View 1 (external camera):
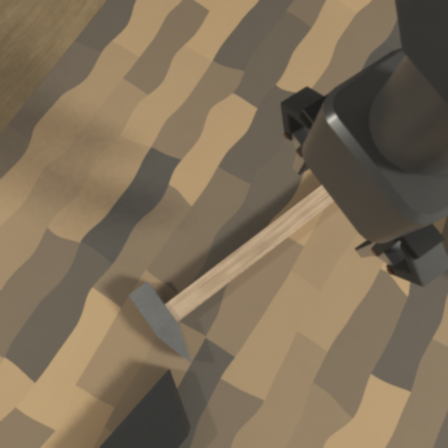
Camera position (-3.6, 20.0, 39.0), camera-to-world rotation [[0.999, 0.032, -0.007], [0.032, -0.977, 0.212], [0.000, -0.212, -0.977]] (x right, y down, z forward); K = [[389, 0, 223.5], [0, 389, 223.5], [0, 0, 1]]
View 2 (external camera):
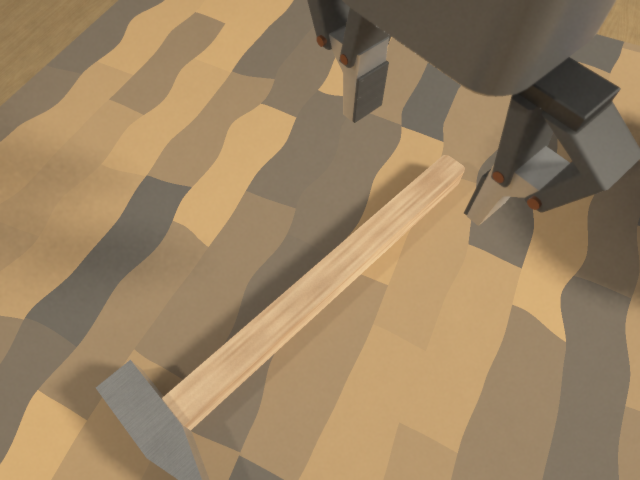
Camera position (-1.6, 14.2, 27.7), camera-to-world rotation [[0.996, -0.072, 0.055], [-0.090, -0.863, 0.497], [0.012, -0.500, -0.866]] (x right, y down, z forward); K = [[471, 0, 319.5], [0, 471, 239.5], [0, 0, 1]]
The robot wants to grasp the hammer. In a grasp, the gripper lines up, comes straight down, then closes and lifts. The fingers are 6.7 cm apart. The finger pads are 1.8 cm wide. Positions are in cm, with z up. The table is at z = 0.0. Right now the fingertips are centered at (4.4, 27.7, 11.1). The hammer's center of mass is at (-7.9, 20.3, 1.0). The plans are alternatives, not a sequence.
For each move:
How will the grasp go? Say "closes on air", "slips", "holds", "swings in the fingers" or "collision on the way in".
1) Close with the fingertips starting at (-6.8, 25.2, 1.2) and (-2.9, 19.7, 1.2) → holds
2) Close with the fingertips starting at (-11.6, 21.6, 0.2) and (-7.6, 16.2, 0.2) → collision on the way in
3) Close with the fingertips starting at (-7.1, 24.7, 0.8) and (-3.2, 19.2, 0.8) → holds
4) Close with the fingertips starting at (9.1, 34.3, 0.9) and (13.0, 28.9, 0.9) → collision on the way in
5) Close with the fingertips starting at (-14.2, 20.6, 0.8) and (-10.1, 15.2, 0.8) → closes on air
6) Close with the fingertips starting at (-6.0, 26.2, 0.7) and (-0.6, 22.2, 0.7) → holds
